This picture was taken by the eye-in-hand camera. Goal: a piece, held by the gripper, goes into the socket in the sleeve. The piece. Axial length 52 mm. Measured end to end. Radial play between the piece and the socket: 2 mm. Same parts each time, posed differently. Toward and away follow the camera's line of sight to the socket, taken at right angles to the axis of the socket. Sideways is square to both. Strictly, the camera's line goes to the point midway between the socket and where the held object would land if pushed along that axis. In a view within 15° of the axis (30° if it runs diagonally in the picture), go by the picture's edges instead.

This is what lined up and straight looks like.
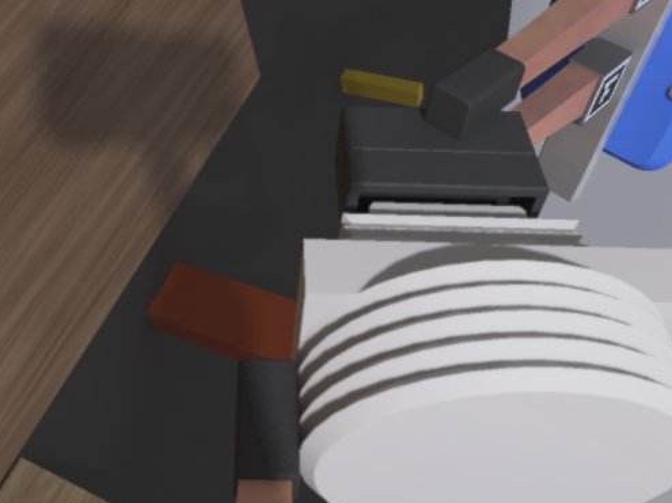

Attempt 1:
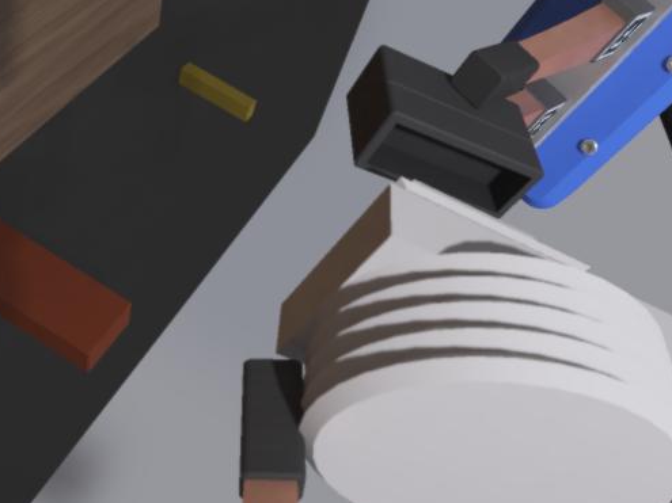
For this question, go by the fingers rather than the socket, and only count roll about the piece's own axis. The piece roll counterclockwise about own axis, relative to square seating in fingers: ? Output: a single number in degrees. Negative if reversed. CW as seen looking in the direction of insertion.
-25
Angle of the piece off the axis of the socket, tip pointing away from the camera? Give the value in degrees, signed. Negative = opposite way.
3
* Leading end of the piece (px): [463, 219]
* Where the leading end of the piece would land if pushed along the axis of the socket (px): [451, 170]

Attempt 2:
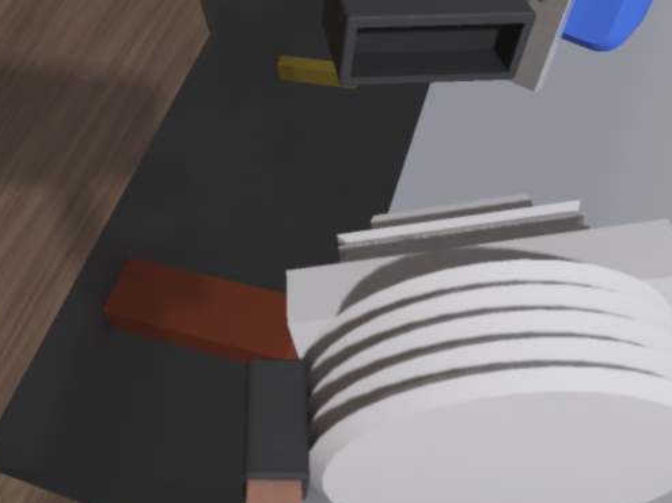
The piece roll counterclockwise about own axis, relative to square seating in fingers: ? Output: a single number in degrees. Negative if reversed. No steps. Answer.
14
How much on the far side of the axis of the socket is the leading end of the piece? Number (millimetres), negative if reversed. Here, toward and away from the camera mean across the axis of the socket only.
15.7
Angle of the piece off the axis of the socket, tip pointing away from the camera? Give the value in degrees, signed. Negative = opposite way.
3
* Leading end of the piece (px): [448, 217]
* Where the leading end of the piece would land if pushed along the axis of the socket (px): [413, 125]

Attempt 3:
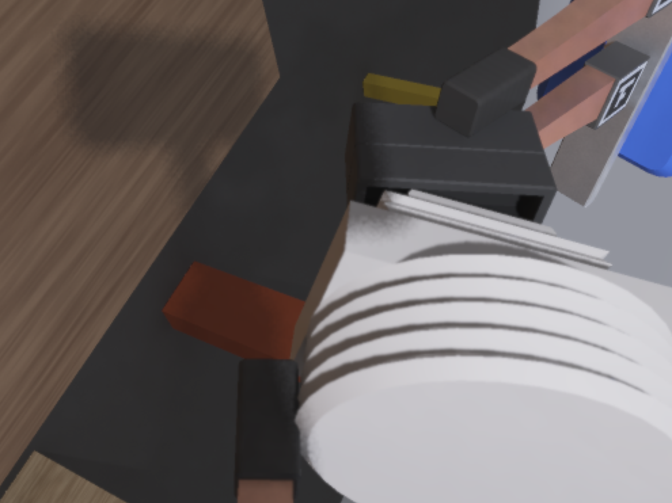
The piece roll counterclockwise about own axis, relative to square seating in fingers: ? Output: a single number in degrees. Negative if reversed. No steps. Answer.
-11
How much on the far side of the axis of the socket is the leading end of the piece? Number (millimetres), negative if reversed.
1.8
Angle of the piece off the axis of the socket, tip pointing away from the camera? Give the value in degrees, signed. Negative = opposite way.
3
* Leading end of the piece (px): [474, 220]
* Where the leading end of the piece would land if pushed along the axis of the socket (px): [472, 214]

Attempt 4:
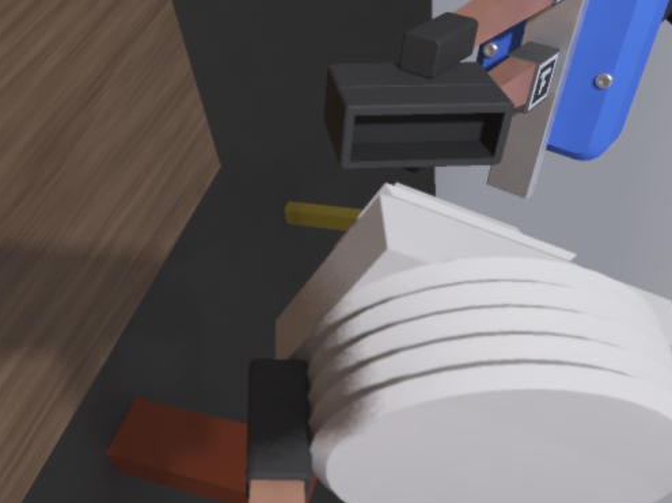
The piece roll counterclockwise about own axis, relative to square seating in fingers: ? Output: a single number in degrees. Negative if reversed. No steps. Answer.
-23
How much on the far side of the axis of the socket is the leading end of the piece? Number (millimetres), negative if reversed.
0.7
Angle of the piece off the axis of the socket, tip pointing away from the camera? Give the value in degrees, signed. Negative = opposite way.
-7
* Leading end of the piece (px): [447, 217]
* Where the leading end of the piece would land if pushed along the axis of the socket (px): [411, 149]

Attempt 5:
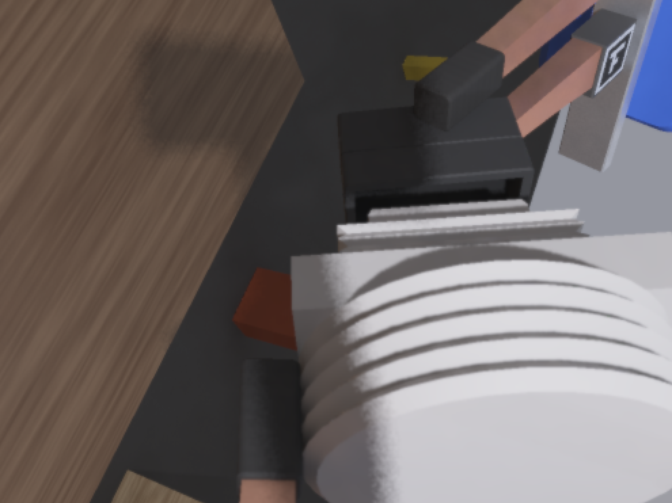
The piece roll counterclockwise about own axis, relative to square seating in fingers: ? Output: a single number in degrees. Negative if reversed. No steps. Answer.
8
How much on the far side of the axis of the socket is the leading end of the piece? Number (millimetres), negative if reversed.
-5.5
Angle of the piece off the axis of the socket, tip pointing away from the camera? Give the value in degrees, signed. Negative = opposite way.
0
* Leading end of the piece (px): [444, 217]
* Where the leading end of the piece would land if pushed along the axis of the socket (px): [437, 184]

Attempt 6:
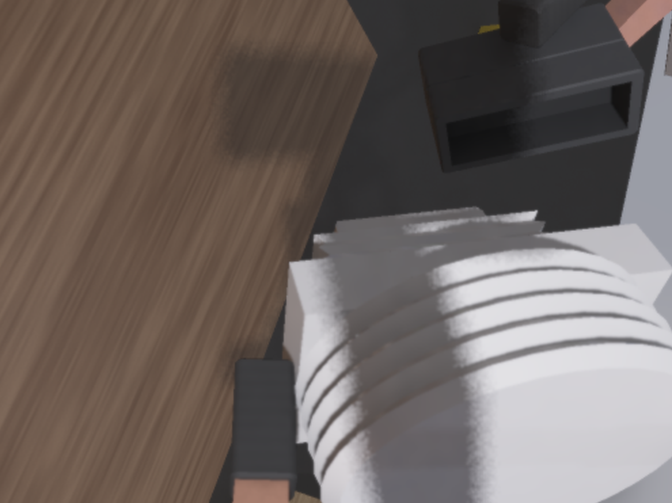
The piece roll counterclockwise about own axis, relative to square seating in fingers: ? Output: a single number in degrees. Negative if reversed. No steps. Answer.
0
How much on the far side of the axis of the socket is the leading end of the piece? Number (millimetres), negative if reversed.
3.1
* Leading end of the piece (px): [404, 227]
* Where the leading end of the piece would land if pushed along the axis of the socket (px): [396, 178]

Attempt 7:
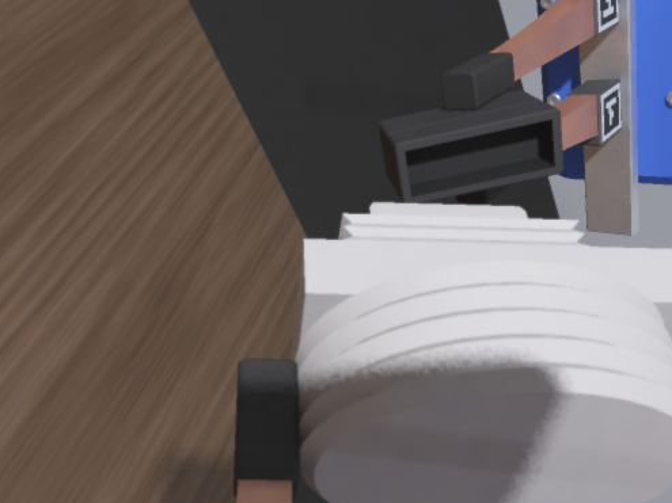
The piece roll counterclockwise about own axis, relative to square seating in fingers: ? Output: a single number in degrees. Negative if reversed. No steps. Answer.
0
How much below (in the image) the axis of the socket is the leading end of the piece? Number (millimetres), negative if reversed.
3.2
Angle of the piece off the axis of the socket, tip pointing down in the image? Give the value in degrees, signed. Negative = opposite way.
-25
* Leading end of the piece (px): [442, 217]
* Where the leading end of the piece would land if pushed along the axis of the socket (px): [411, 172]
